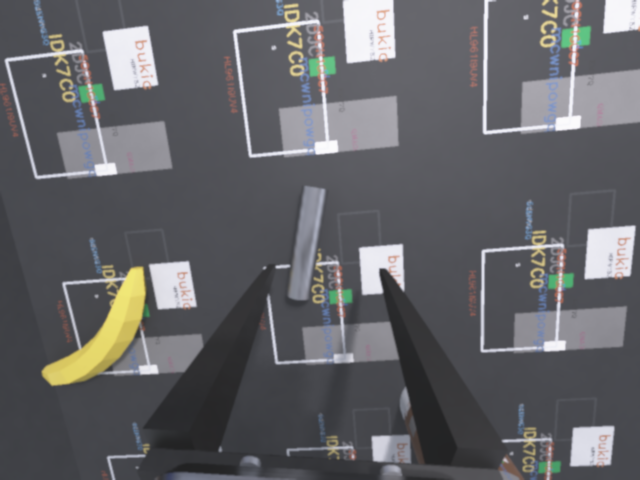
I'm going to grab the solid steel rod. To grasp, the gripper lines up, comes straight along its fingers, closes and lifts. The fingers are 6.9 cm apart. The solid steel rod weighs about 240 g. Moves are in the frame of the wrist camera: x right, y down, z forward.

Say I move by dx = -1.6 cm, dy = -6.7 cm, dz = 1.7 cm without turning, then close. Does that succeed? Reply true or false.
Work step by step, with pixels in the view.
Open fingertips: (257, 173) and (351, 175)
Their height above the table: 2.0 cm
Way in: clear.
Between the pads: nothing. They close 0.6 cm to the side of it.
Answer: false

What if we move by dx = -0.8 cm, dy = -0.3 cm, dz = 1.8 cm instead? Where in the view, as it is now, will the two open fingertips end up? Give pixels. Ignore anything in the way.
(269, 260) and (362, 263)

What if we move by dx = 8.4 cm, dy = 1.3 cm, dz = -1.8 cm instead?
(409, 291) and (526, 296)

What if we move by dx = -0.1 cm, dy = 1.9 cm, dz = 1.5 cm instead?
(278, 290) and (373, 294)

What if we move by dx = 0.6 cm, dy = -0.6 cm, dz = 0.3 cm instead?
(285, 256) and (386, 260)

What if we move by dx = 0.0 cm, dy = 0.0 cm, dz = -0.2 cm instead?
(275, 266) and (379, 270)

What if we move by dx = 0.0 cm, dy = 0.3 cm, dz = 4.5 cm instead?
(285, 264) and (366, 267)

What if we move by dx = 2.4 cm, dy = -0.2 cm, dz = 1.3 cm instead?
(311, 261) and (407, 265)
